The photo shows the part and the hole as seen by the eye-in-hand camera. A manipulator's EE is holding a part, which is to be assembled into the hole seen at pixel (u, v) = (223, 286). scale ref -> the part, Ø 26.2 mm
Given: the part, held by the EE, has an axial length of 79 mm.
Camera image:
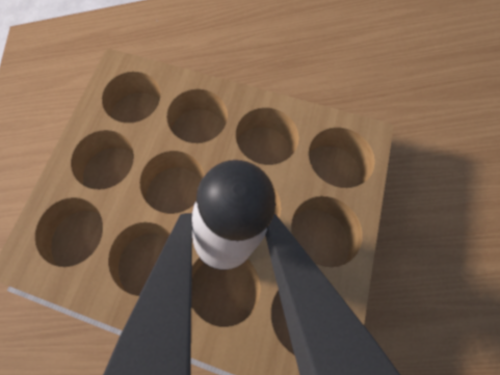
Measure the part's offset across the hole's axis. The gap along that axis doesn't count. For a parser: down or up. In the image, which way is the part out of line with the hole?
up

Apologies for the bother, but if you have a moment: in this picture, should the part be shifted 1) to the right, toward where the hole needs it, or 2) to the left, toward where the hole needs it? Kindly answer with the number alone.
2

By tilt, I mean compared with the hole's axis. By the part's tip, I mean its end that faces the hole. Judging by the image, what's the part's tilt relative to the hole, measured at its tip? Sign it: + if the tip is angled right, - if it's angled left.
-2°

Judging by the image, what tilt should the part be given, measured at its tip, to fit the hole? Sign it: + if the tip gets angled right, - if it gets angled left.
2°

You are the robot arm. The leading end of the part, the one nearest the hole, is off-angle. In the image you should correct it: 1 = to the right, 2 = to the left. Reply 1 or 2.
1

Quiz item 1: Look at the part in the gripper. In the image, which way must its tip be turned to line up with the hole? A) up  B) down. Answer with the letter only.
B

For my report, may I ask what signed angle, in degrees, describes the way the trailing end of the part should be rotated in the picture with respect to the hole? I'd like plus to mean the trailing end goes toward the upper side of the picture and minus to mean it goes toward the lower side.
+3°
